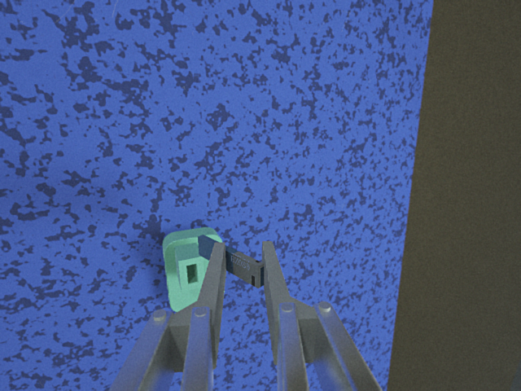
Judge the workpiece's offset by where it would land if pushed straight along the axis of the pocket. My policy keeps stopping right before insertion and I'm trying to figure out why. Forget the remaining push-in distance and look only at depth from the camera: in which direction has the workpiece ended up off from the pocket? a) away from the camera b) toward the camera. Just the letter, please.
b

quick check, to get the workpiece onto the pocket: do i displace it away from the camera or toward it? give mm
away from the camera, 36 mm

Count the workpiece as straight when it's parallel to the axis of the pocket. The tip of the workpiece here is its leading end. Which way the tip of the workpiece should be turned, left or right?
It should be turned to the right.

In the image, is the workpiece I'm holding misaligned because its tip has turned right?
No

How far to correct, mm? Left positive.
14 mm

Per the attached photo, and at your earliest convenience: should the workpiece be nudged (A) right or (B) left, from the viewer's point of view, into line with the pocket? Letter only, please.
B

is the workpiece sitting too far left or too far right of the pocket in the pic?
too far right
